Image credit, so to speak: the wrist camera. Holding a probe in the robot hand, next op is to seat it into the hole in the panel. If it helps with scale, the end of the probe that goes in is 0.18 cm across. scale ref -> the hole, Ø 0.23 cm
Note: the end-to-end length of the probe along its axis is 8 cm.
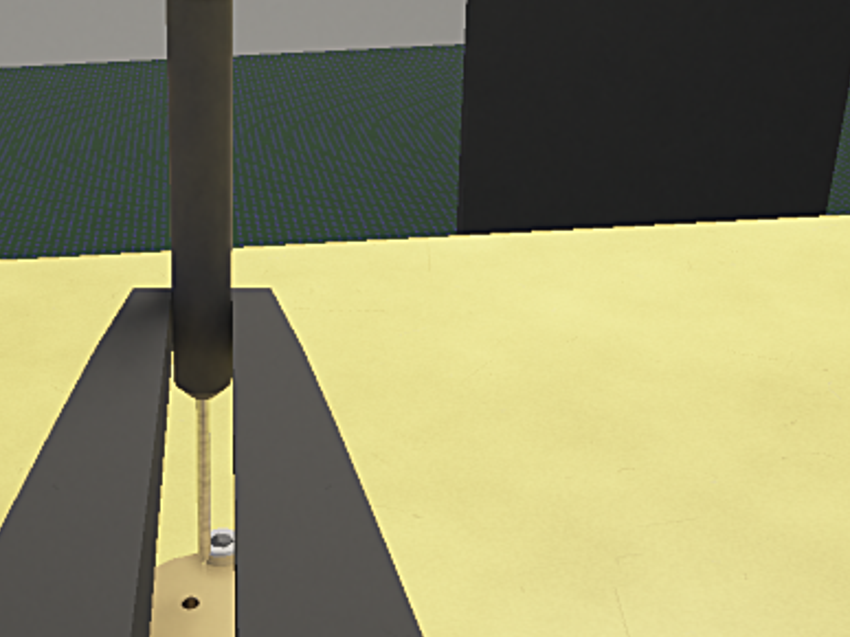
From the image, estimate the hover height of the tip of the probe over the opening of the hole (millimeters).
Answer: 3.8
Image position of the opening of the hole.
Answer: (190, 602)
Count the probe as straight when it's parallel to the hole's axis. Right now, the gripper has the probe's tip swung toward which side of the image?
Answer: Left
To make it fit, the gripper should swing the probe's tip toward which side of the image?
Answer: Right
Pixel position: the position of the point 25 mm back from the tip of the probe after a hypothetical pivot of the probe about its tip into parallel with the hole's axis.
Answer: (194, 409)
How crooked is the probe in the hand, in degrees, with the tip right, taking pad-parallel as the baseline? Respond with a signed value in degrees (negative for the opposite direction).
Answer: 0
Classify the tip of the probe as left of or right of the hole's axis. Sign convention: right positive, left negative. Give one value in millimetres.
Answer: 2.3
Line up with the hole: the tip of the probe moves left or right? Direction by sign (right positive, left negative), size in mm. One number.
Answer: -2.3
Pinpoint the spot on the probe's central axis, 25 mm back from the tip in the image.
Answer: (203, 409)
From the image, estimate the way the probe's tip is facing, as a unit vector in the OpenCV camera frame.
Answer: [0.00, 0.91, 0.41]
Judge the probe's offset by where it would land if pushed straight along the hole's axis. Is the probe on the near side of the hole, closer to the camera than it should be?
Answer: No
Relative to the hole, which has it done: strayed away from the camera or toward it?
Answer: away
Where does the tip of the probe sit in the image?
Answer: (204, 566)
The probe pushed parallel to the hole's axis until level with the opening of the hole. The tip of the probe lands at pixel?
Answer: (205, 588)
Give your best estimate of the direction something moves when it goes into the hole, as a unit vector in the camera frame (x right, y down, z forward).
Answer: [0.04, 0.91, 0.41]
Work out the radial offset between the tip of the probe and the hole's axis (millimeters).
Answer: 3.6
